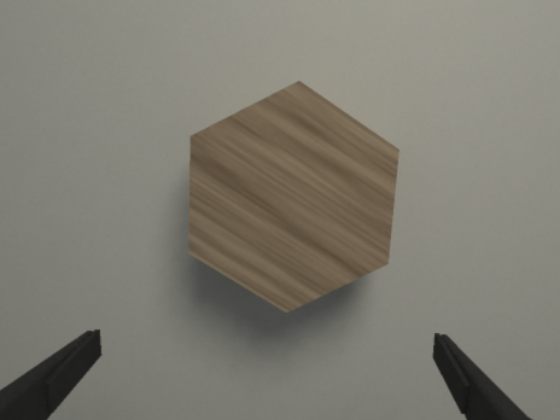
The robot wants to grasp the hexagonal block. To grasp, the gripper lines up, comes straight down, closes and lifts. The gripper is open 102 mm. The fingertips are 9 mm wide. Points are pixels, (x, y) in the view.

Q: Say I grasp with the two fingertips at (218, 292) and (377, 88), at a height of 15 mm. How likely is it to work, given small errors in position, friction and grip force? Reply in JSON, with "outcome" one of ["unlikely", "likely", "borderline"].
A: {"outcome": "likely"}
